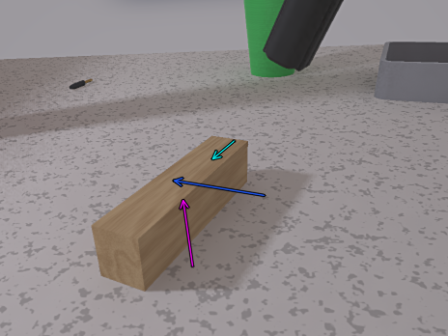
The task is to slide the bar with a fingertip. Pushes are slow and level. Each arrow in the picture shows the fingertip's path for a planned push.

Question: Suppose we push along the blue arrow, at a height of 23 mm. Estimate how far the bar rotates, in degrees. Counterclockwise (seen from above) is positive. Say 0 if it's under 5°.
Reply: 13
